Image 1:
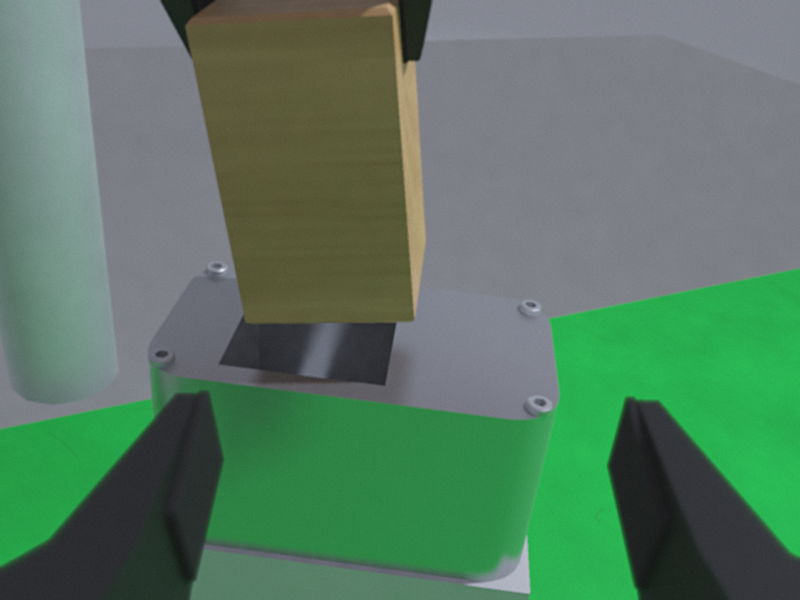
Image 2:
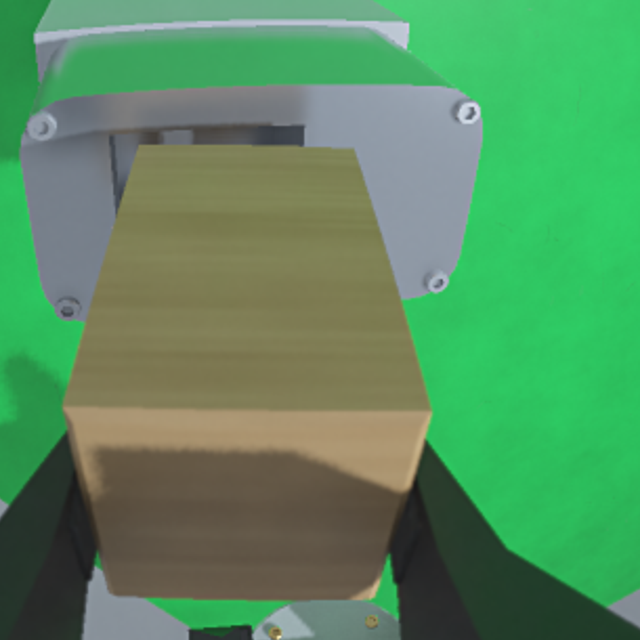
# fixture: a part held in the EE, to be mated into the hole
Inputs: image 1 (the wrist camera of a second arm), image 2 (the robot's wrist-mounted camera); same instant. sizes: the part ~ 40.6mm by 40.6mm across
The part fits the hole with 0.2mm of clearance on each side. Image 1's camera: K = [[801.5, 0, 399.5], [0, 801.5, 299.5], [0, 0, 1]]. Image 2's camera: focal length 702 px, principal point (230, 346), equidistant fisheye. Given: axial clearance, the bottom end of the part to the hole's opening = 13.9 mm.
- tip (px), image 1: (342, 282)
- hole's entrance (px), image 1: (316, 329)
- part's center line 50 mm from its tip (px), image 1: (318, 91)
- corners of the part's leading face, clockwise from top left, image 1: (285, 249), (421, 246), (410, 322), (252, 323)
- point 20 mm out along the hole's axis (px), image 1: (319, 263)
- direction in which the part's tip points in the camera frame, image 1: [0.07, 0.85, 0.52]
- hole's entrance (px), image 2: (209, 215)
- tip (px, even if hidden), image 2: (245, 233)
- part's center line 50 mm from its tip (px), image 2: (244, 410)
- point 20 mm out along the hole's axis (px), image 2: (220, 262)
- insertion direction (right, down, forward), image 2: [-0.14, -0.62, 0.77]
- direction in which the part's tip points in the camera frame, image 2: [0.02, -0.65, 0.76]
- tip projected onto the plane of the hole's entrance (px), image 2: (235, 203)
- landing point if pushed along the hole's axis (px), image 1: (339, 327)
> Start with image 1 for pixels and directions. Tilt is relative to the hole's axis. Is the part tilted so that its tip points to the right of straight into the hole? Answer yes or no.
yes
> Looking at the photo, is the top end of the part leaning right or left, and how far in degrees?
Left, 9°
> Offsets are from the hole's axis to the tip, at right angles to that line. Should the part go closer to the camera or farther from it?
Closer
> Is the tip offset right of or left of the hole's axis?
right
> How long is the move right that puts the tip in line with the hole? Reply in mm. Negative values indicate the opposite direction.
-6
